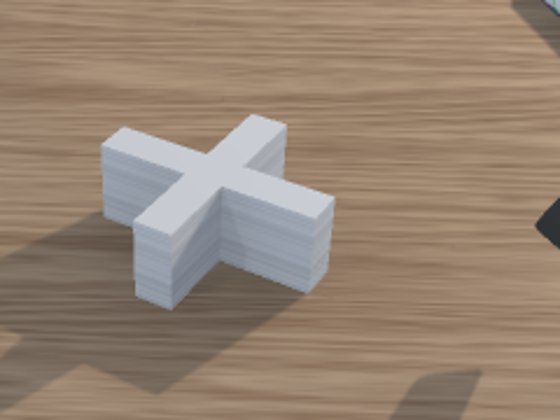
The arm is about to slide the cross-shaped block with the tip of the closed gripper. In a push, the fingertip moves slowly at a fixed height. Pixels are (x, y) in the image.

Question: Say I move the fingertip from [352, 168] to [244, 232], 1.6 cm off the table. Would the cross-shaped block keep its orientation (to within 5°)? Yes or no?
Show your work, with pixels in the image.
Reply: In the image, it goes mostly left.
The center of mass is at [213, 207].
The push's line passes below the center of mass.
Pushing left, below the center of mass, turns it clockwise.
Answer: No
